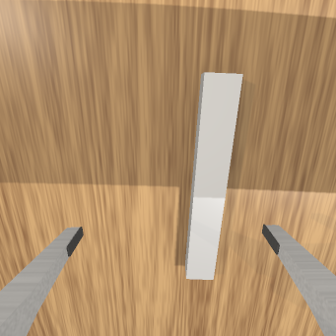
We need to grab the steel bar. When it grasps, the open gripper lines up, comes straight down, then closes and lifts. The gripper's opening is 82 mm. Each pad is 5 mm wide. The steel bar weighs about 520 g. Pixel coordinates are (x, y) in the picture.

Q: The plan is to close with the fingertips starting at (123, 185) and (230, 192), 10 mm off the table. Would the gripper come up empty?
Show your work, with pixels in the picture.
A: Way in: clear.
The fingers overlap it by 7 mm from their tips.
Width at the pads: 23 mm
Once gripped, the pads press on it head-on.
Weight: about 520 g
Center of mass: (208, 189), 0 mm horizontally from the middle of where it's gripped
The pads can hold that.
Answer: No
